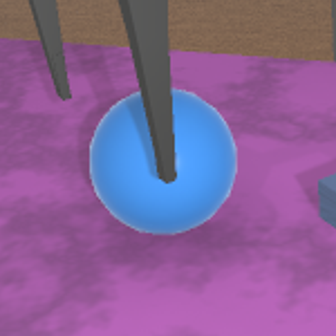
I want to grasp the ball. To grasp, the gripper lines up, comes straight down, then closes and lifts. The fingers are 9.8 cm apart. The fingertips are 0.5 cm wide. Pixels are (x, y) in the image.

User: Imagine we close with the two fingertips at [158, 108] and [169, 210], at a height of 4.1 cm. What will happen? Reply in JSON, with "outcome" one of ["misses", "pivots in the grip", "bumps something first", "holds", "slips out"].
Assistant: {"outcome": "holds"}
